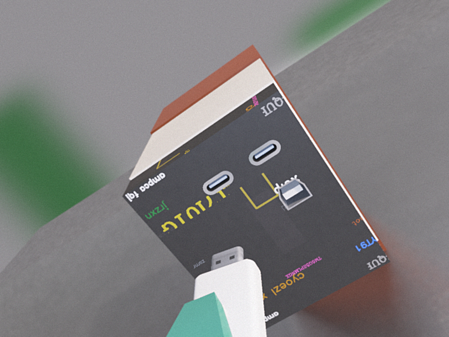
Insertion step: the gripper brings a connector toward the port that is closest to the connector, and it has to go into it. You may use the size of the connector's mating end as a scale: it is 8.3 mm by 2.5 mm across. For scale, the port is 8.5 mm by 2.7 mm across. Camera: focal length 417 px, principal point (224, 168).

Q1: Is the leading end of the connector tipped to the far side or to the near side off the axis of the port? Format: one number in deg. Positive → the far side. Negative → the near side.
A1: -11

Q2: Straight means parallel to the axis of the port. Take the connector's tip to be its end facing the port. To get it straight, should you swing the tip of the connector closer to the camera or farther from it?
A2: farther

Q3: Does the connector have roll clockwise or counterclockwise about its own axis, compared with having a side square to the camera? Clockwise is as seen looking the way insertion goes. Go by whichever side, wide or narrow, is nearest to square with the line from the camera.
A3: counterclockwise

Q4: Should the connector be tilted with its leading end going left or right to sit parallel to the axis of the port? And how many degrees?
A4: 0°

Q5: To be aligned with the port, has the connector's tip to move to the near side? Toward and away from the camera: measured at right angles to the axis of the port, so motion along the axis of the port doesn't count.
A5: yes

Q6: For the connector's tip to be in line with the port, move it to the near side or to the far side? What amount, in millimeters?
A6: 3.5 mm to the near side

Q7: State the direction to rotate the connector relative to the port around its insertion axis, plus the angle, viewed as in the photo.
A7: counterclockwise, 9°

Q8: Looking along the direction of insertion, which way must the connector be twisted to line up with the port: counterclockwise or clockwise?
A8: counterclockwise

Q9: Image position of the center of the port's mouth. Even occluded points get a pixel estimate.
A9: (218, 182)

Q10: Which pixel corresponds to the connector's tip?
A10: (227, 253)

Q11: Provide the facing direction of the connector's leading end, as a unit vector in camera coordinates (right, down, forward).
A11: [0.00, -0.55, 0.84]

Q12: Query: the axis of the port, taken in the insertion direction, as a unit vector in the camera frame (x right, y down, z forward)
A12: [0.00, -0.37, 0.93]

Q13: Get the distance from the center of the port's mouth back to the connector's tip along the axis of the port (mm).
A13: 34.7

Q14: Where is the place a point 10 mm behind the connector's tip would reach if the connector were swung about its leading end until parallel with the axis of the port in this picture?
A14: (227, 278)

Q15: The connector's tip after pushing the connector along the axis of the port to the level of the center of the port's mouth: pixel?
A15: (226, 192)
